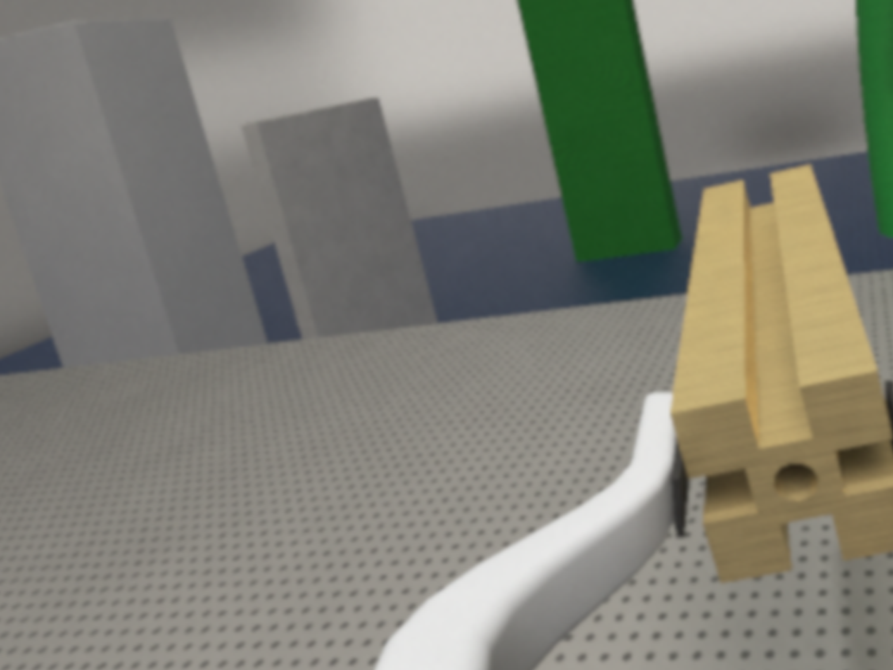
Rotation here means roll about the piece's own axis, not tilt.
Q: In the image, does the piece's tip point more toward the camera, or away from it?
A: away

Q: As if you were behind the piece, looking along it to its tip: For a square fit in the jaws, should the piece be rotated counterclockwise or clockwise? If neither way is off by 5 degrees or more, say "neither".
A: clockwise
